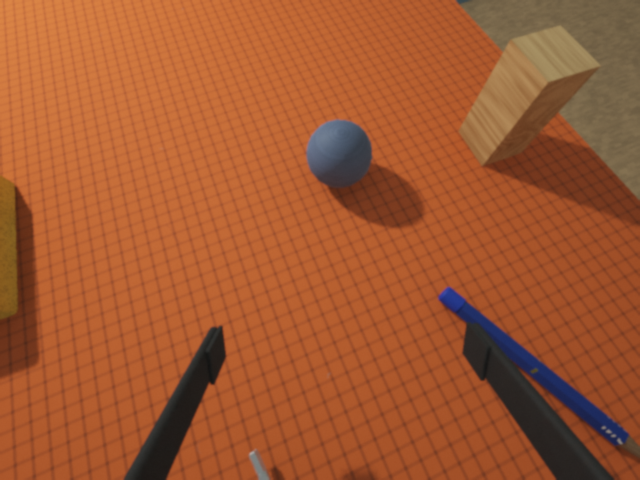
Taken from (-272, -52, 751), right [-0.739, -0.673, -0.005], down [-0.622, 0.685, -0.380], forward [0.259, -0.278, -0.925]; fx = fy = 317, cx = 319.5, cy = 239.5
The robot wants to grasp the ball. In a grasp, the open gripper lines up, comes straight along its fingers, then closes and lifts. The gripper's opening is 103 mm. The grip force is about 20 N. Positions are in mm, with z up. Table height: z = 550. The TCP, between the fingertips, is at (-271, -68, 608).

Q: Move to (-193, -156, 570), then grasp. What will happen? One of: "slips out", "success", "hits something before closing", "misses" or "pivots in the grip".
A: success

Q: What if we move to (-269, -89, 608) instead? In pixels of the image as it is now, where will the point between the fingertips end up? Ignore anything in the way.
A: (372, 301)
